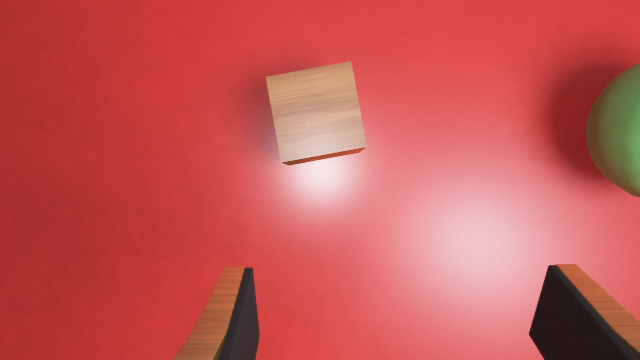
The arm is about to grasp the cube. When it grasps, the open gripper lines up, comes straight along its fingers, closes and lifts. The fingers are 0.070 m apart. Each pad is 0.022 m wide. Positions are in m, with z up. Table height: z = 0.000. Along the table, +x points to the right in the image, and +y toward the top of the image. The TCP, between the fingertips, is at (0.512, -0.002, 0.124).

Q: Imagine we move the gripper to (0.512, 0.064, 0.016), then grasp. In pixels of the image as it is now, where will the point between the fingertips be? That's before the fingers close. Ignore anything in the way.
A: (358, 112)

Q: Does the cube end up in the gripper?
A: No.
